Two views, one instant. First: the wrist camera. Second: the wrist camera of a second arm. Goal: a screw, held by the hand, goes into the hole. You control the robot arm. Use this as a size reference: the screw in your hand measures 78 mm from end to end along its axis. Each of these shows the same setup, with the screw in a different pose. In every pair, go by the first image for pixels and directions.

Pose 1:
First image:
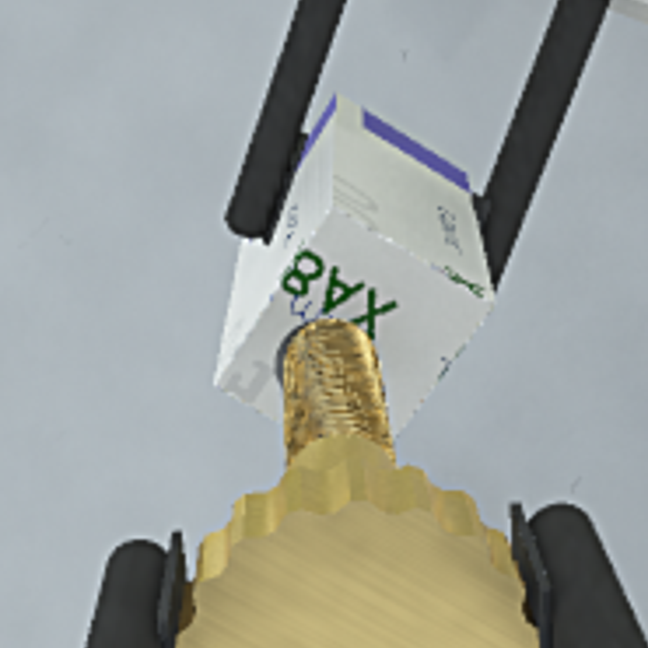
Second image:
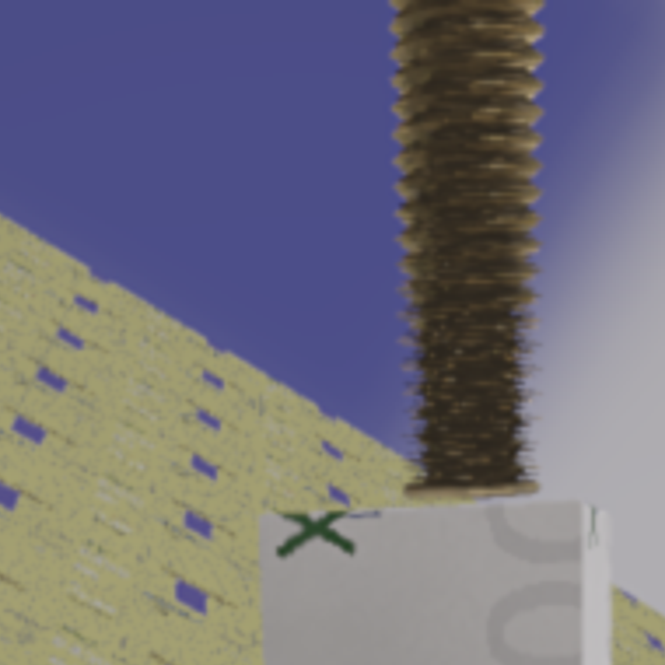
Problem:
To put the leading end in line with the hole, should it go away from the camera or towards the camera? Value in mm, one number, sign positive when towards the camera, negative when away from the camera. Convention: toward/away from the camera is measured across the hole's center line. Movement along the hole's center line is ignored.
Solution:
-1.3
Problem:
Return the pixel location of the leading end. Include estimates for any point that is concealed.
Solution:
(331, 361)
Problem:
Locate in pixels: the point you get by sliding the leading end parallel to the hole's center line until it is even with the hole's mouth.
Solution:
(331, 356)
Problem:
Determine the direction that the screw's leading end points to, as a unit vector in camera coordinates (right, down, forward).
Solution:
[0.03, -0.40, 0.92]

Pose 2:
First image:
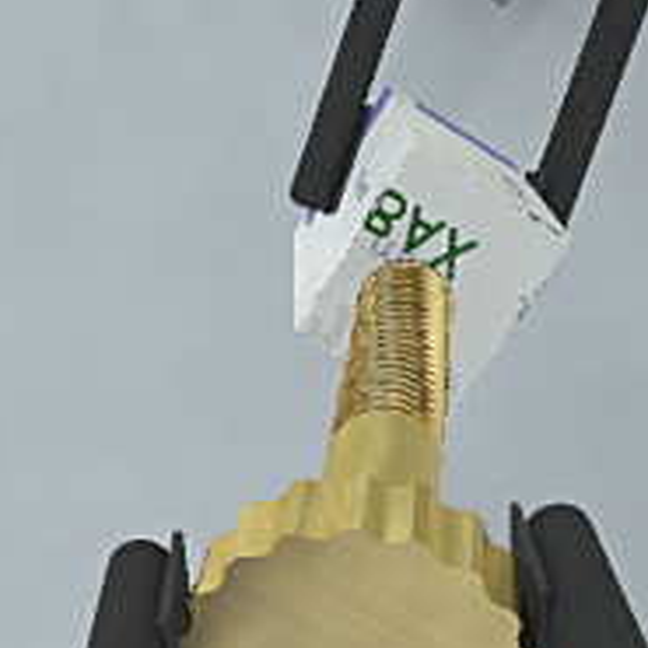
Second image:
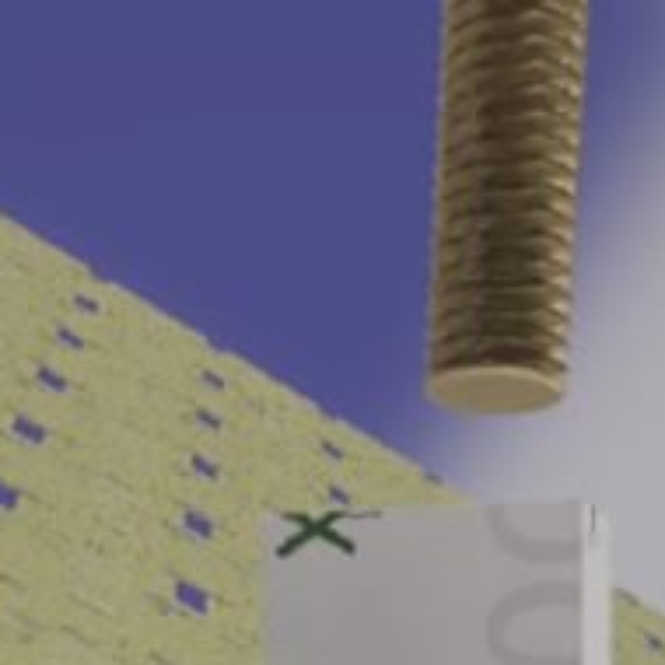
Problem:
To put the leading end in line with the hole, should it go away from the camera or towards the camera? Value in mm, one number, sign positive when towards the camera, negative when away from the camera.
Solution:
-3.2
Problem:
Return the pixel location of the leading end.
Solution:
(406, 304)
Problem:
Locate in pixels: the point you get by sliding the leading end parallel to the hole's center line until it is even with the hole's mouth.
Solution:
(401, 284)
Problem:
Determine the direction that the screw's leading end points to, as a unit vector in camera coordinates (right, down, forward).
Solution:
[0.15, -0.50, 0.85]

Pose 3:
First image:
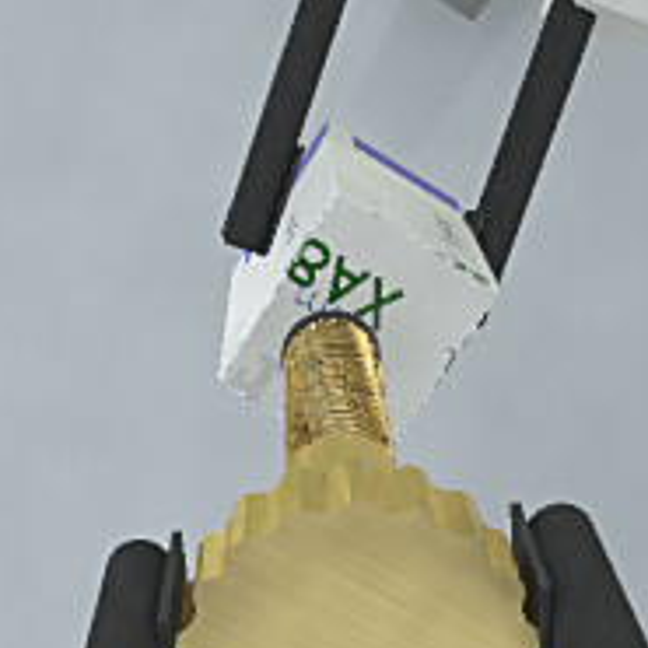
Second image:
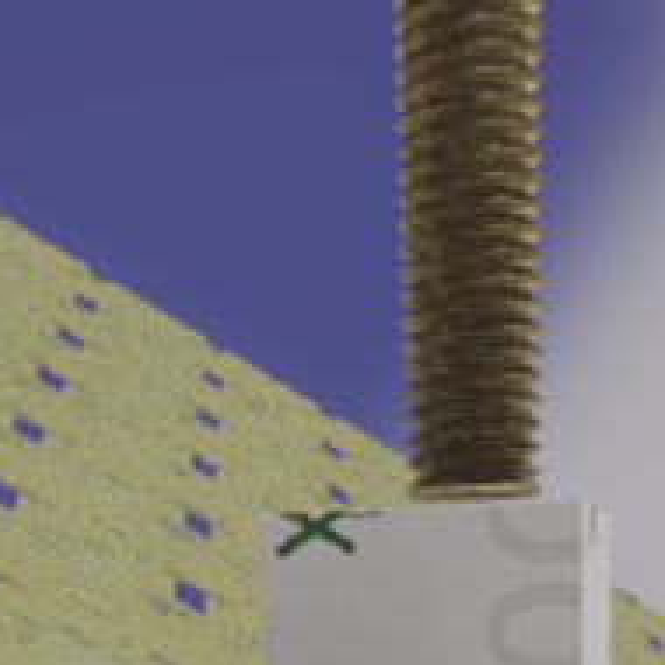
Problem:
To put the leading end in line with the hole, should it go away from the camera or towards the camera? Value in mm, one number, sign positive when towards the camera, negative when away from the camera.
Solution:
0.0
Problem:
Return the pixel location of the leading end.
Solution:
(331, 361)
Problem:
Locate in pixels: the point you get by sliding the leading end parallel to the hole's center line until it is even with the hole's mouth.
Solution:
(330, 358)
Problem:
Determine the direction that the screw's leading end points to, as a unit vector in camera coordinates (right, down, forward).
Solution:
[0.03, -0.40, 0.92]

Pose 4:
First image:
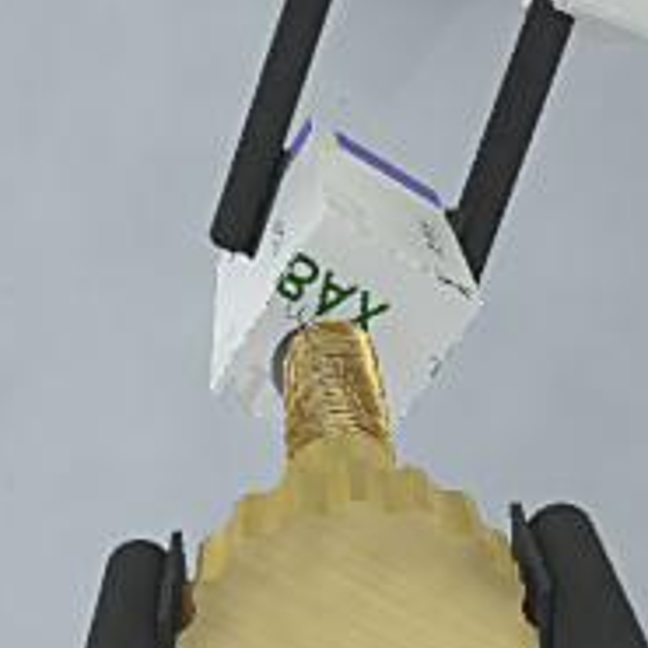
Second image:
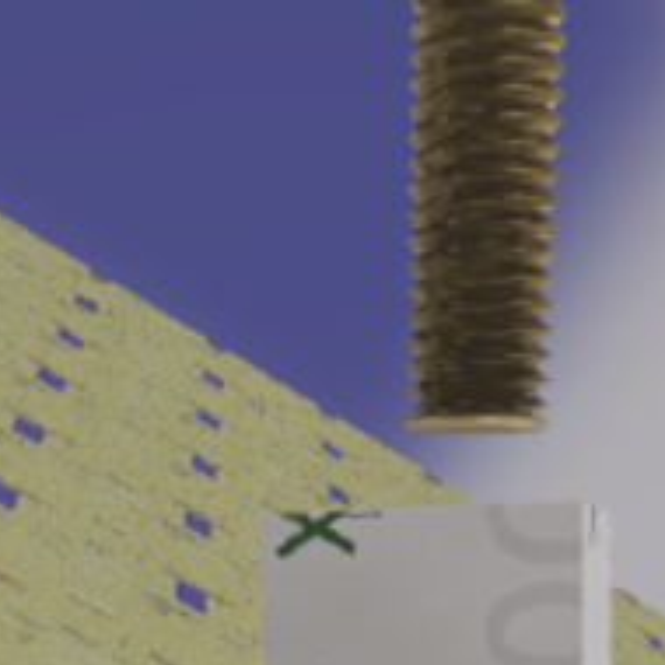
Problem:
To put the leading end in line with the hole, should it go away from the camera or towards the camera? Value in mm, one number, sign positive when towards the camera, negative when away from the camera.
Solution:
-3.3
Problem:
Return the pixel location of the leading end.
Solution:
(331, 361)
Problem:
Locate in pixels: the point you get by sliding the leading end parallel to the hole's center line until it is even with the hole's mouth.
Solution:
(328, 343)
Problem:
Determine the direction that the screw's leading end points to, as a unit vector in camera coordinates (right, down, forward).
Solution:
[0.03, -0.40, 0.92]

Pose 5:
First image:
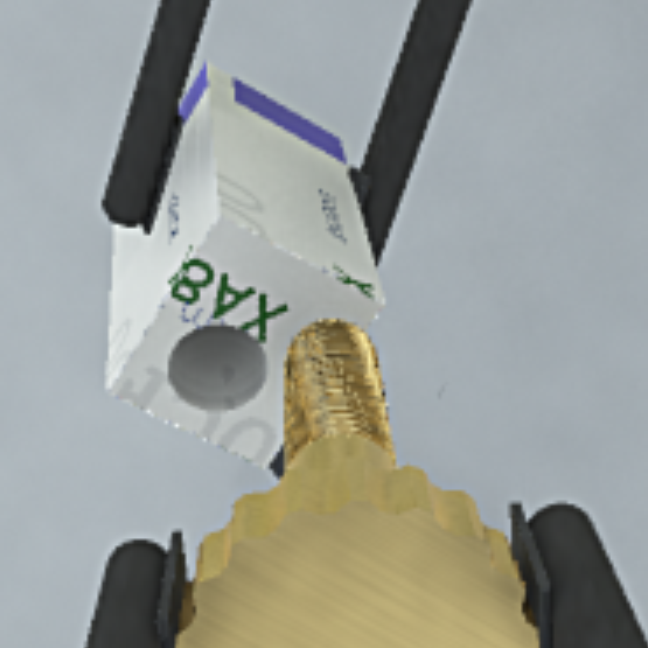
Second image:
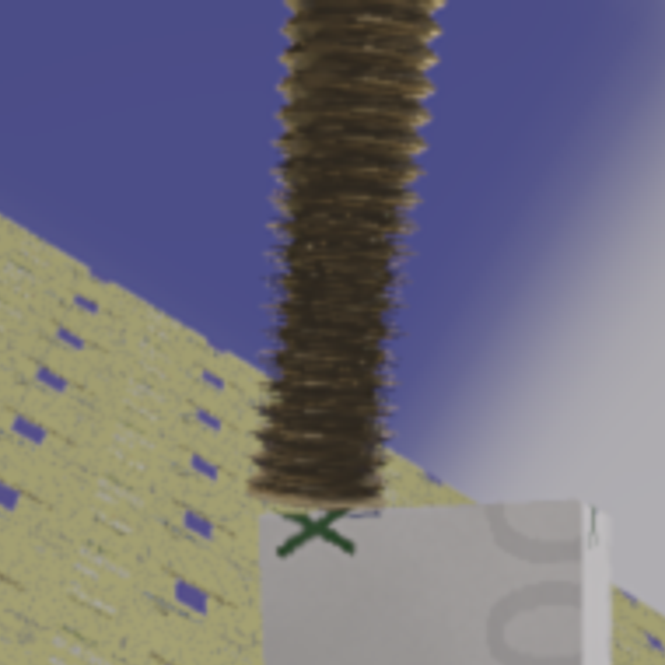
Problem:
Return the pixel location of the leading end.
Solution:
(331, 361)
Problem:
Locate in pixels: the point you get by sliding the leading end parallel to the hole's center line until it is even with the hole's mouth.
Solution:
(330, 356)
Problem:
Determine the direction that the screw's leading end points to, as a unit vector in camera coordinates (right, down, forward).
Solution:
[0.03, -0.40, 0.92]
